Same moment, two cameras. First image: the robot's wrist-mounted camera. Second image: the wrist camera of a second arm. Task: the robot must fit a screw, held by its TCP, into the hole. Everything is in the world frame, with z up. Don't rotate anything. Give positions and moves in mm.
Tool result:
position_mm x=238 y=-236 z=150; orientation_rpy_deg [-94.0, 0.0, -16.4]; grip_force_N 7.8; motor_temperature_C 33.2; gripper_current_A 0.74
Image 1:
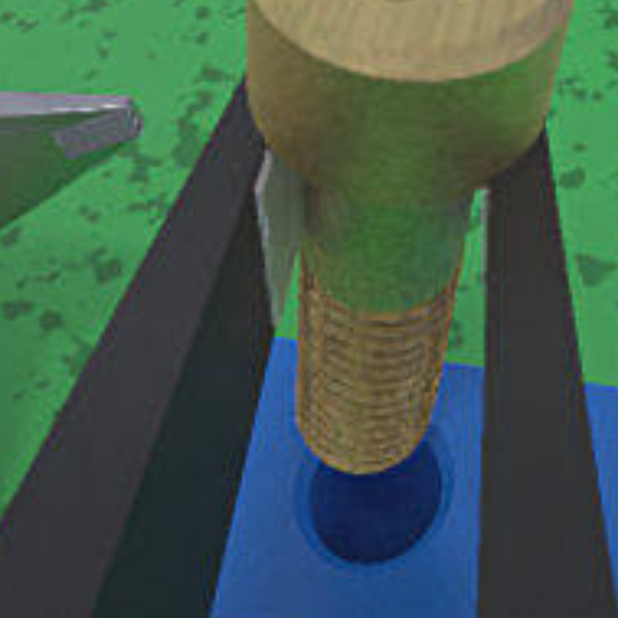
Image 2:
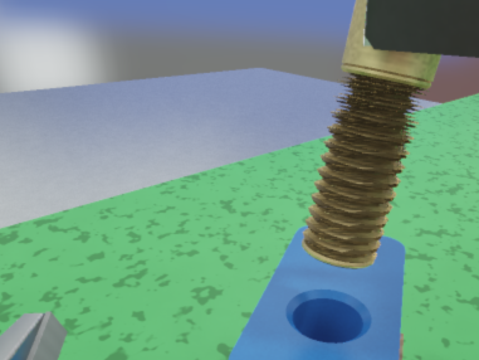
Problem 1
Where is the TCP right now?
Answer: x=238 y=-236 z=150

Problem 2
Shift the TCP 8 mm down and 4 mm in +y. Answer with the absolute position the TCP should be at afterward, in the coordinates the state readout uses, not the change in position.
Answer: x=238 y=-232 z=142
